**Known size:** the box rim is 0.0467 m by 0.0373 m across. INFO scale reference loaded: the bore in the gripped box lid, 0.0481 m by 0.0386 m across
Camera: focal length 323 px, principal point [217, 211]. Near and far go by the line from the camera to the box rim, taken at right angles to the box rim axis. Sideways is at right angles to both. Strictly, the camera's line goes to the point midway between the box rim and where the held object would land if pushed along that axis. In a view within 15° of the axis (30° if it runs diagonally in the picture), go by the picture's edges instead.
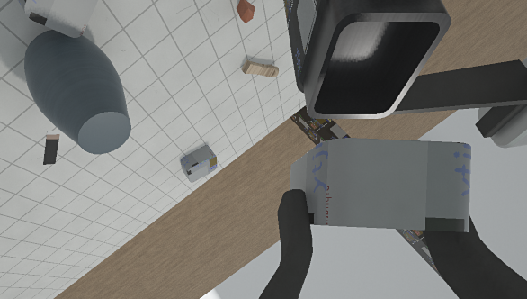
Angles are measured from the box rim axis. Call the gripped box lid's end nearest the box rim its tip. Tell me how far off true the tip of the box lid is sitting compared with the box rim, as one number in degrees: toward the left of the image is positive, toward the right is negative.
-15°

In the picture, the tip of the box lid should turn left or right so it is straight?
left

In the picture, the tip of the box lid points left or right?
right

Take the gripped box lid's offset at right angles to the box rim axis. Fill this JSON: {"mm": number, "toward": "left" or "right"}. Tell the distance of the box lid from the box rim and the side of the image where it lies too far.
{"mm": 8.6, "toward": "left"}

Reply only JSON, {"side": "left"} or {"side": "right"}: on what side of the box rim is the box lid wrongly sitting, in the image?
{"side": "left"}

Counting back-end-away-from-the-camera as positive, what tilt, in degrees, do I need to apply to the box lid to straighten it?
-21 degrees
